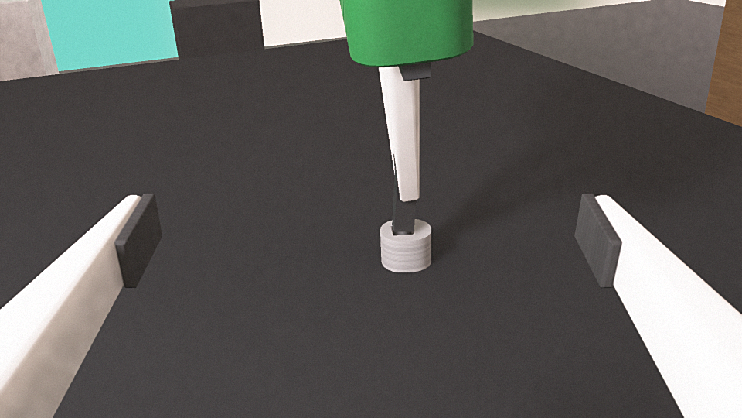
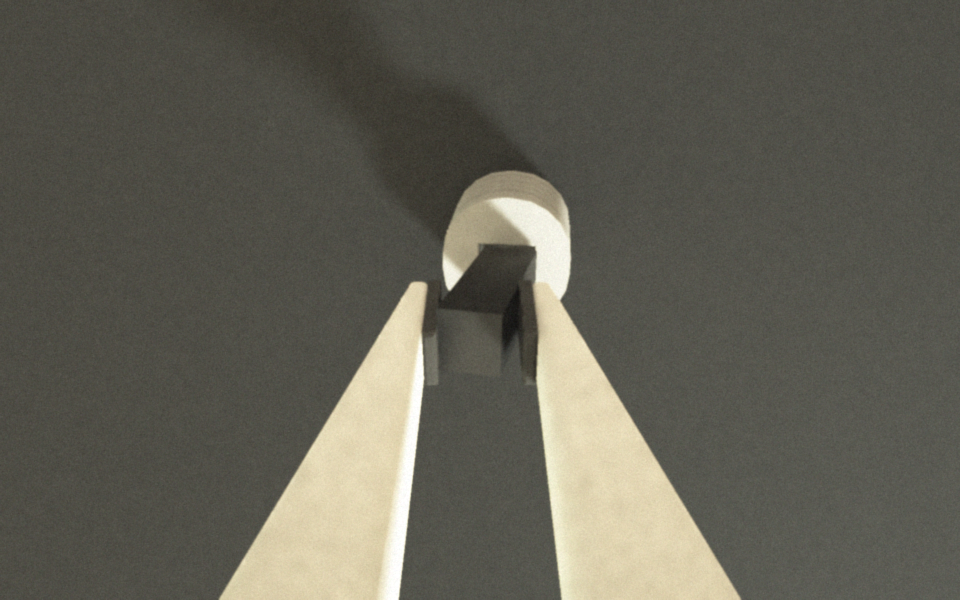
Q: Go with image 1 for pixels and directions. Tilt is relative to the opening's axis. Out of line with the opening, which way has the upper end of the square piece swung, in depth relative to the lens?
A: Away from the lens

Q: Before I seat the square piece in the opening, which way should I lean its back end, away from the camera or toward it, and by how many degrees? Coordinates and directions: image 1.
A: Toward the camera, by 8 degrees.

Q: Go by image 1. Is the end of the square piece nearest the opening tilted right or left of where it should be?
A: left

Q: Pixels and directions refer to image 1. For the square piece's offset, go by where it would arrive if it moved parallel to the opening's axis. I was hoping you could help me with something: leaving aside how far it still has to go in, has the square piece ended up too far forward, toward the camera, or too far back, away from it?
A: forward

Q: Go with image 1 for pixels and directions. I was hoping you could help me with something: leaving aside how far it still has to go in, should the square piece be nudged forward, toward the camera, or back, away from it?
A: back
